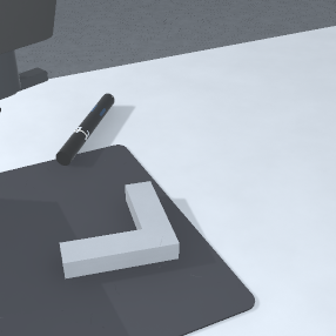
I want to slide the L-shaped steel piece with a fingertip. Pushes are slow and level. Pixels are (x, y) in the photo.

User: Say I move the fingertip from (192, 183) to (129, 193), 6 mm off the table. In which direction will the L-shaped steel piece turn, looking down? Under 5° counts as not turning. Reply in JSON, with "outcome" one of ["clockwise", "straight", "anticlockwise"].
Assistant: {"outcome": "anticlockwise"}
